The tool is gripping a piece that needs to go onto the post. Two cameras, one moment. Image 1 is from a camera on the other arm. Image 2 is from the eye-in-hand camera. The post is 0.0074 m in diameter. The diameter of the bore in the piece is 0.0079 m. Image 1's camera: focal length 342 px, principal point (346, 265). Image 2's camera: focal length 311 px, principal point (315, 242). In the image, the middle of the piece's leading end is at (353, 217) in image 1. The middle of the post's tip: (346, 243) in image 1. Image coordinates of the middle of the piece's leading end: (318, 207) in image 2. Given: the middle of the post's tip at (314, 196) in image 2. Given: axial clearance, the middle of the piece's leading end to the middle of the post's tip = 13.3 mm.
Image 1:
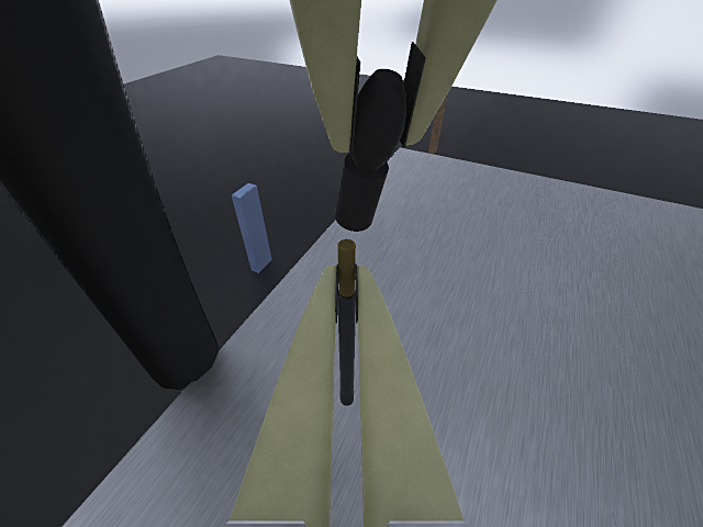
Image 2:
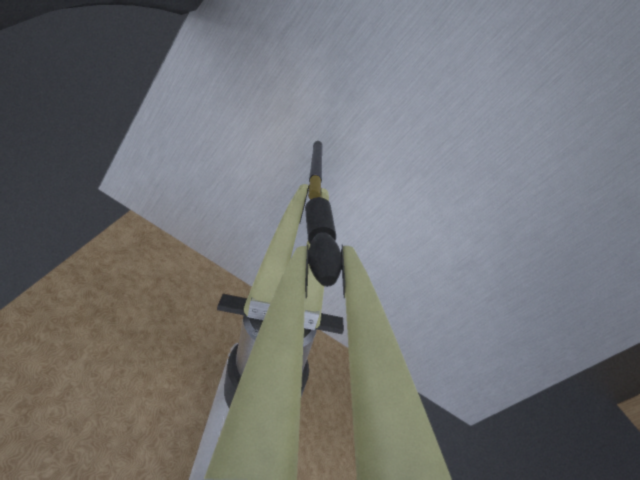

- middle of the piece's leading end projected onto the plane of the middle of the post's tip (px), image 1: (353, 244)
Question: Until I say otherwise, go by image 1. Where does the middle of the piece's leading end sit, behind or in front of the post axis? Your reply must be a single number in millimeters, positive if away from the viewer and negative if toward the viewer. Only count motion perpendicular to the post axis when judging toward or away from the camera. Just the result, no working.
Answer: -1
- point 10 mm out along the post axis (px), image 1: (346, 223)
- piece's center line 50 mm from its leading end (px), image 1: (385, 85)
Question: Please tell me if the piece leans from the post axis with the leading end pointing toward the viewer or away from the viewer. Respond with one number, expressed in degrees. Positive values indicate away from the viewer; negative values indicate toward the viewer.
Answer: +12
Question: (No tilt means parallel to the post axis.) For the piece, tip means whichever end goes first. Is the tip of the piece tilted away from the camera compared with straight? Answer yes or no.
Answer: yes
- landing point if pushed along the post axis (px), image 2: (318, 198)
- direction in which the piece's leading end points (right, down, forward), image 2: [-0.08, -0.69, 0.72]
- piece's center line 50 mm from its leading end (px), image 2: (327, 277)
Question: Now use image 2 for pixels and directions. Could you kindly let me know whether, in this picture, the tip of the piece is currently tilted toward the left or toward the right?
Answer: The tip is tilted toward the left.
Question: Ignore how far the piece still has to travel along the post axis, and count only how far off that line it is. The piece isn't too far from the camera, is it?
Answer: Yes, it is.
